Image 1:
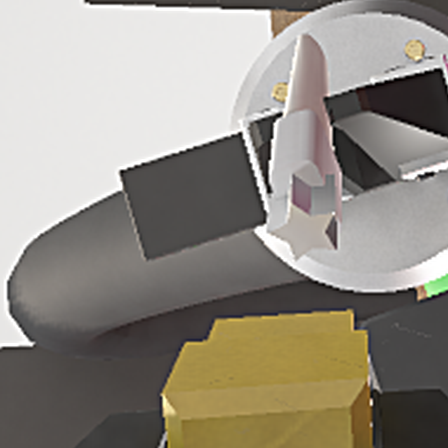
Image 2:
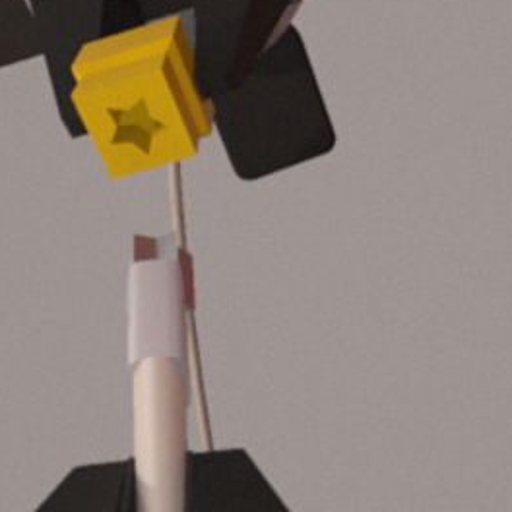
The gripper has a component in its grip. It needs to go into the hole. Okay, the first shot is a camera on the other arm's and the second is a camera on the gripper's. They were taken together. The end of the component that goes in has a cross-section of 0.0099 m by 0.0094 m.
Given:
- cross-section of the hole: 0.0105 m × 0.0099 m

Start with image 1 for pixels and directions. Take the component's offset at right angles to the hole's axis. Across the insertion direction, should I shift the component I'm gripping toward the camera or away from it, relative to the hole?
I should shift it away from the camera.
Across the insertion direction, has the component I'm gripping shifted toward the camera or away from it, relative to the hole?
It has shifted toward the camera.
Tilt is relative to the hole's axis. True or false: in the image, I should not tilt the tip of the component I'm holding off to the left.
False
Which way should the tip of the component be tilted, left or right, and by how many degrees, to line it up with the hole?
Left, 4 degrees
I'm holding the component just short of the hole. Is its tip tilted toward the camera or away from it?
Away from the camera.
